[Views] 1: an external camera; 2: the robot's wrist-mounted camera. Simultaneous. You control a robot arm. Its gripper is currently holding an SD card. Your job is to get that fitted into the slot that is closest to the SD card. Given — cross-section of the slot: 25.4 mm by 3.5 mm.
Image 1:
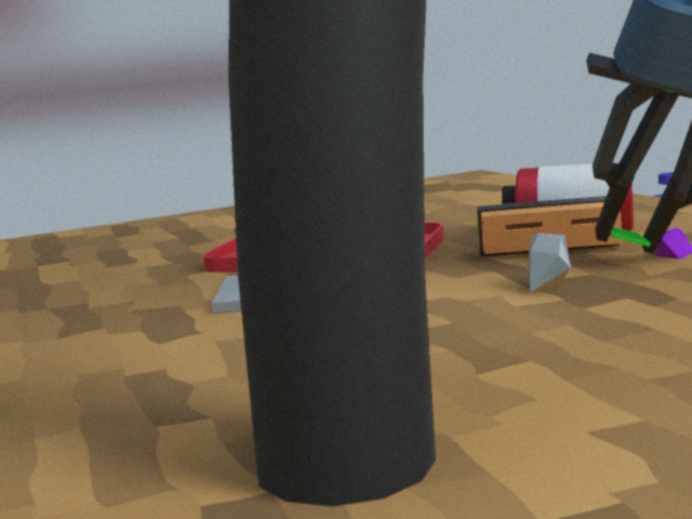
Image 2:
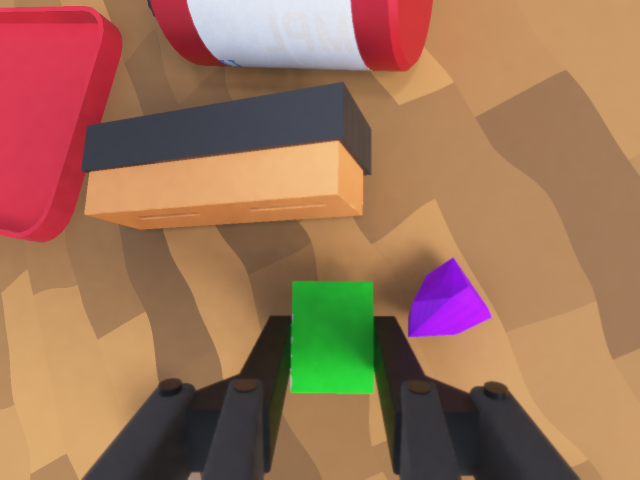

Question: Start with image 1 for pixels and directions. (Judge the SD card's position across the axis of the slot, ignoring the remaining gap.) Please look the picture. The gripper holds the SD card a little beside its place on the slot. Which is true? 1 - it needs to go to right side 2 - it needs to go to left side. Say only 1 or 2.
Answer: 2
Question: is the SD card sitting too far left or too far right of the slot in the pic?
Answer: too far right
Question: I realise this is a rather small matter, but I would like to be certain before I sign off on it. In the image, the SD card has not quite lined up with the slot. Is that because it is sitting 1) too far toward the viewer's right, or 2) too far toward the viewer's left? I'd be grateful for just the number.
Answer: 1
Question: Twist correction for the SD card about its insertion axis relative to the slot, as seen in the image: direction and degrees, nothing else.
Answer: counterclockwise 19°
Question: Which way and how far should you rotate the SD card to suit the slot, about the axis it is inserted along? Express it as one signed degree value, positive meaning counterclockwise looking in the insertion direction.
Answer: +19°
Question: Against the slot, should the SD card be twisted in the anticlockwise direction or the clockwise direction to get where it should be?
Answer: anticlockwise
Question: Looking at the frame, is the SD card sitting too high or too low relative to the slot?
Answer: Too low
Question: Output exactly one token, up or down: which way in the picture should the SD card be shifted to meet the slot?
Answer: up
